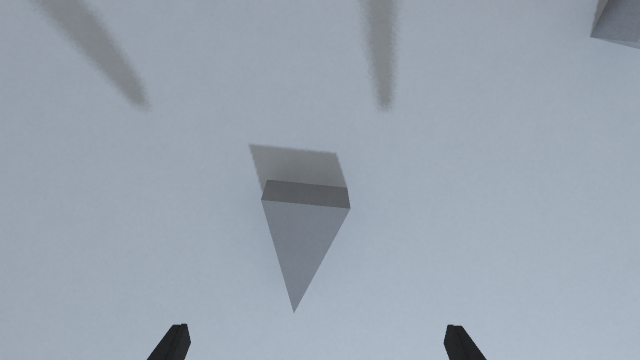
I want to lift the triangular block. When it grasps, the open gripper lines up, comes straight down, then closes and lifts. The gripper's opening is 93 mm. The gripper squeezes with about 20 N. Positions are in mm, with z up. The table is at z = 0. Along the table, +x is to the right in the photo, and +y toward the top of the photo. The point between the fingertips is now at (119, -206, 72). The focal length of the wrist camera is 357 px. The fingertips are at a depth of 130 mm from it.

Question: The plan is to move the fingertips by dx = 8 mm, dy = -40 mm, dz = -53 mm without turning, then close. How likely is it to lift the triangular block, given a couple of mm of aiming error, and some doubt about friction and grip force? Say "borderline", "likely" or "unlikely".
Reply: borderline

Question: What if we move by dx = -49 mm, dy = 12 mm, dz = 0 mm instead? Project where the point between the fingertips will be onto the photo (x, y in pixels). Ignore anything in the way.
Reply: (178, 309)

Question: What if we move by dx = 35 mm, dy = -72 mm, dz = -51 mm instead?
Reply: (377, 349)

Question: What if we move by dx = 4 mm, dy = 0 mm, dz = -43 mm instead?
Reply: (325, 257)
